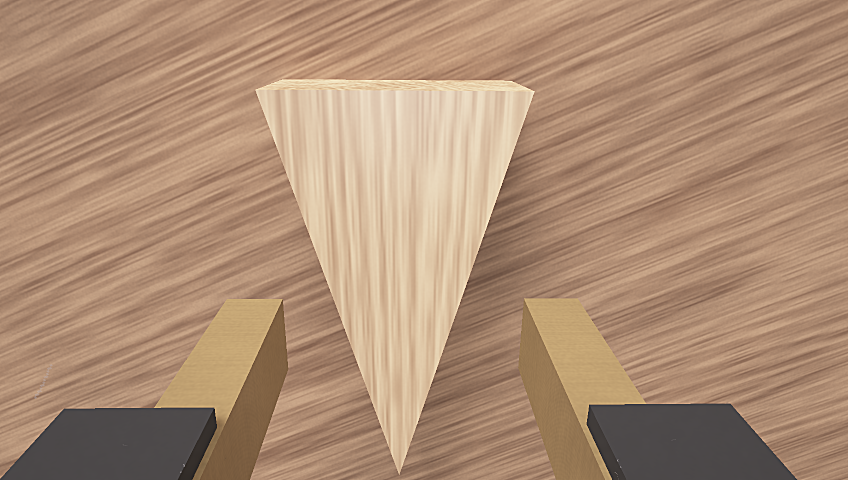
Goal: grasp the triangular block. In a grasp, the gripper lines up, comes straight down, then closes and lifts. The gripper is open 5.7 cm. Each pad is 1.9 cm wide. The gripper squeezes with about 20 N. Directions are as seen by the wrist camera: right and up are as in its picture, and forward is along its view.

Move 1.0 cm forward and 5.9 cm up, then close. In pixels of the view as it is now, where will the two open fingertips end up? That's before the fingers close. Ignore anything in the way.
(297, 100) and (513, 102)

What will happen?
A finger hits the triangular block on the way in.
